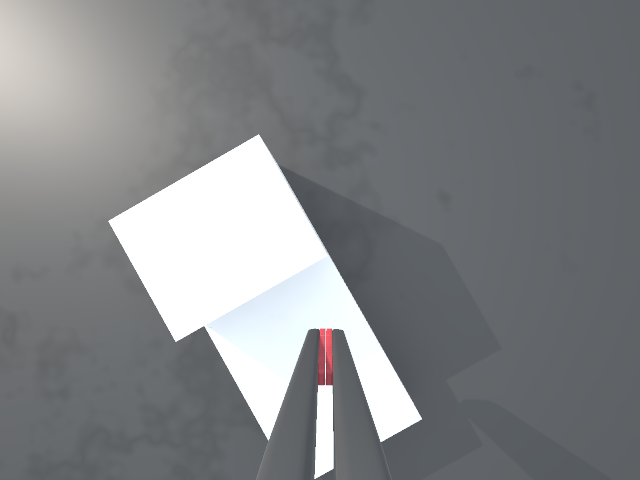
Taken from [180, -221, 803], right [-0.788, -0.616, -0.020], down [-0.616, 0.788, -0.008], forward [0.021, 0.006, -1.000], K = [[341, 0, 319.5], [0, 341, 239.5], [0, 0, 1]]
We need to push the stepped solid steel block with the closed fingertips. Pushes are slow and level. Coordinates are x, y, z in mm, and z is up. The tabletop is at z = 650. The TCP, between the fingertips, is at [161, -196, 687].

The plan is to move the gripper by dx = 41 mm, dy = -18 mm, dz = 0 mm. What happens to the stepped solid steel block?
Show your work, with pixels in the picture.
The push goes from [325, 333] to [264, 218].
In the picture, it goes mostly up.
The center of mass is at [268, 292]. Projected to the push's height, it's at [257, 300].
The push's line passes right of the center of mass.
Pushing up, right of the center of mass, turns it counterclockwise.
Answer: It slides, and turns counterclockwise by about 15° (seen from above).

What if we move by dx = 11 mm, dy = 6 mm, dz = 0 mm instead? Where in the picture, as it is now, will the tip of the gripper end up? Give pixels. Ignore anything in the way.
[289, 327]
